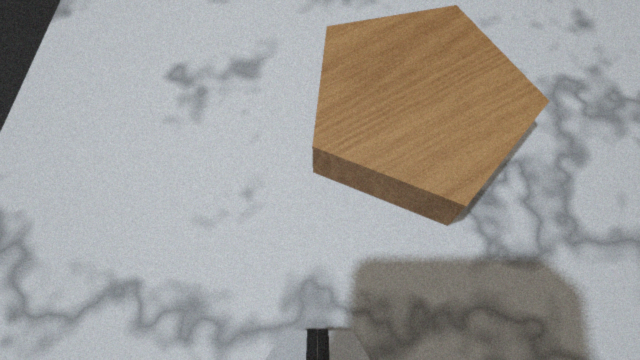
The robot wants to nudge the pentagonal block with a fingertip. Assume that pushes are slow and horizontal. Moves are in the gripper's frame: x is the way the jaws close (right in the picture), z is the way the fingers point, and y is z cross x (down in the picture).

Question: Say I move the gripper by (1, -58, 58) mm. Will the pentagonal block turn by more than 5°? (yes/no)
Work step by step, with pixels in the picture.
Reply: The push goes from (317, 352) to (322, 72).
In the picture, it goes mostly up.
The center of mass is at (415, 106). Projected to the push's height, it's at (417, 102).
The push's line passes left of the center of mass.
Pushing up, left of the center of mass, turns it clockwise.
Answer: yes
